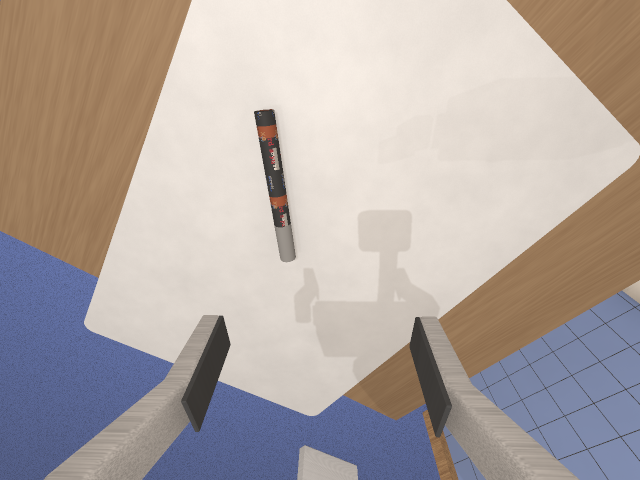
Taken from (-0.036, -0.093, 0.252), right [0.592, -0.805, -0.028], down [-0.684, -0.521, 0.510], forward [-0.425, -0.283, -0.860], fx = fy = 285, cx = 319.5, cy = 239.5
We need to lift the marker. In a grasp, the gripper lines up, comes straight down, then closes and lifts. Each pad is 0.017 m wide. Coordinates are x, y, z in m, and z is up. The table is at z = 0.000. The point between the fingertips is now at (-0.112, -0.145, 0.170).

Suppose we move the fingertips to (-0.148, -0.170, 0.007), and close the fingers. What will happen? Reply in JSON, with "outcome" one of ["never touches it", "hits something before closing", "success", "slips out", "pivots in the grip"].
{"outcome": "hits something before closing"}

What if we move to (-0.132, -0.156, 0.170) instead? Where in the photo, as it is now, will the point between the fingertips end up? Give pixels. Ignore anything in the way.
(311, 364)

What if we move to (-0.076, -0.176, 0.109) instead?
(401, 236)

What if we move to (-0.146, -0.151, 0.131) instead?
(294, 315)

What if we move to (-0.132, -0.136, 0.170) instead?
(273, 346)
